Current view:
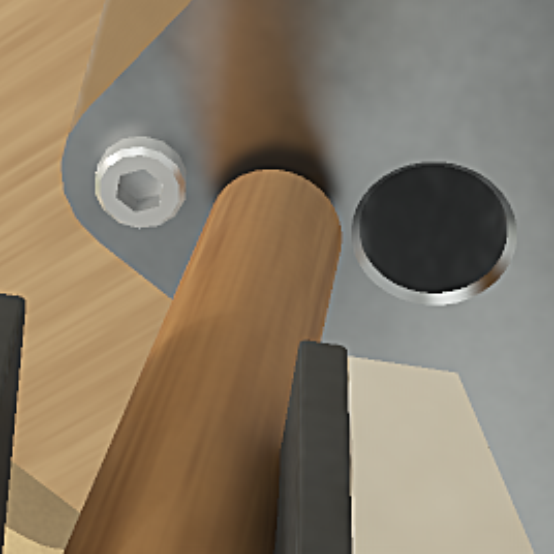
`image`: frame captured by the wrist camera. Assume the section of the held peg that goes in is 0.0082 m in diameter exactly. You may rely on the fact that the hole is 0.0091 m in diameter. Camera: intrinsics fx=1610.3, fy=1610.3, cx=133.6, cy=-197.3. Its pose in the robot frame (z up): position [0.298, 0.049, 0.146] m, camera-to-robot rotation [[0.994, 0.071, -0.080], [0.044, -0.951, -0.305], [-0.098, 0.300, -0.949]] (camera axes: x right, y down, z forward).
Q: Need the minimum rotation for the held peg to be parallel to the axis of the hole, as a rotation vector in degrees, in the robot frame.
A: [8, 7, 0]

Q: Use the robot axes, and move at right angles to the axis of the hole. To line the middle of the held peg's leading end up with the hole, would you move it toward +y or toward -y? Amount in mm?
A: 0.4 mm -y

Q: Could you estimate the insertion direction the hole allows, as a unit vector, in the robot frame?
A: [0.00, 0.00, -1.00]

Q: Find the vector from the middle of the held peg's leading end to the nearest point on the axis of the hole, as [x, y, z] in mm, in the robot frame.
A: [9.8, -0.4, 0.0]

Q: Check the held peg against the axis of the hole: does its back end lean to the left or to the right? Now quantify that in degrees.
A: 6° left

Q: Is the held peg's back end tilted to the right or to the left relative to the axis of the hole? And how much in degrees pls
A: 6° left

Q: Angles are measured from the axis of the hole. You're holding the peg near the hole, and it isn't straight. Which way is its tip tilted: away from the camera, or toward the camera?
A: away

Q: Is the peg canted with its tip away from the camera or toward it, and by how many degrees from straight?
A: Tip away from the camera, 9°

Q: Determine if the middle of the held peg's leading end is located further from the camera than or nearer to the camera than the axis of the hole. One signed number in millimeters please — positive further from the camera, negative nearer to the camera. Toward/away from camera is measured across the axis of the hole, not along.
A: -1.8
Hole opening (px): (433, 234)
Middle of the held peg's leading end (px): (274, 233)
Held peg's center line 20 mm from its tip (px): (221, 399)
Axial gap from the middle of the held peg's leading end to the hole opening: 2.2 mm
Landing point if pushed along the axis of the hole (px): (275, 213)
